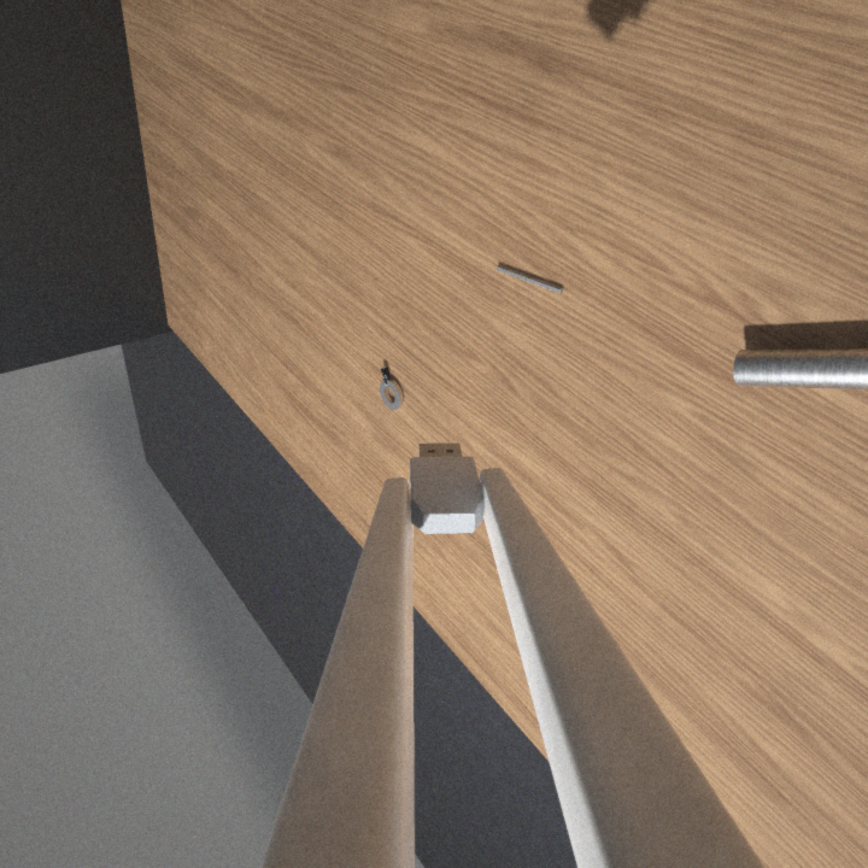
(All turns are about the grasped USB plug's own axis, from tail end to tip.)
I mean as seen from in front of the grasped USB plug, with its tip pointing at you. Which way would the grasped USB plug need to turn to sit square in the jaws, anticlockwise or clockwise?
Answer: Clockwise
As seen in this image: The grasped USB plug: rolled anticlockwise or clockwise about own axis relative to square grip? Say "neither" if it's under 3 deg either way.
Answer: Clockwise
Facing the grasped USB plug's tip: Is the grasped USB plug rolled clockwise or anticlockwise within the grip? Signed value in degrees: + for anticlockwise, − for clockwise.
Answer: 5.2
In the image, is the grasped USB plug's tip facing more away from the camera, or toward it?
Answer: Away
